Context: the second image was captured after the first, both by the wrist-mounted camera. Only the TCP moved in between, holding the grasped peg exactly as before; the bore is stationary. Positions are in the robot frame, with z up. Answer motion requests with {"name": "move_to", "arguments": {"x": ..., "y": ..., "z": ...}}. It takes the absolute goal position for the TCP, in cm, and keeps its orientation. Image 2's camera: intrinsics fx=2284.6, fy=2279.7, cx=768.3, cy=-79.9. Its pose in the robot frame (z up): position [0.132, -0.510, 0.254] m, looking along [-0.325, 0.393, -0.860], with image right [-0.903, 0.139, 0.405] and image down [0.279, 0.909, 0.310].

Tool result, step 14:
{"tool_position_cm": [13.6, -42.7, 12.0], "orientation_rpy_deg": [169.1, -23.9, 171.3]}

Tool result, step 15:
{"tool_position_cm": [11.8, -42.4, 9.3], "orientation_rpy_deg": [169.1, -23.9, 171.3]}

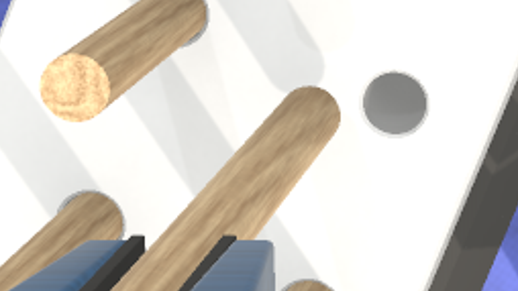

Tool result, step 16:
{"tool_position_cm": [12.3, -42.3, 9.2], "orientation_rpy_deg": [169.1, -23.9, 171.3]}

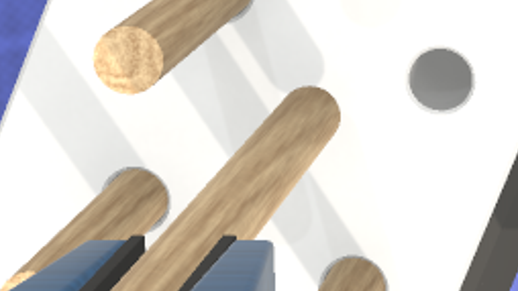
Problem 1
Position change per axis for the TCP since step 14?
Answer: [-1.3, 0.4, -2.8]

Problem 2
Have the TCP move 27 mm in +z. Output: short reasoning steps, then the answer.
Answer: Now at [12.3, -42.3, 9.2]
Move by [0.0, 0.0, 2.7]
x: 12.3 + 0.0 = 12.3
y: -42.3 + 0.0 = -42.3
z: 9.2 + 2.7 = 11.9
=> {"name": "move_to", "arguments": {"x": 12.3, "y": -42.3, "z": 11.9}}
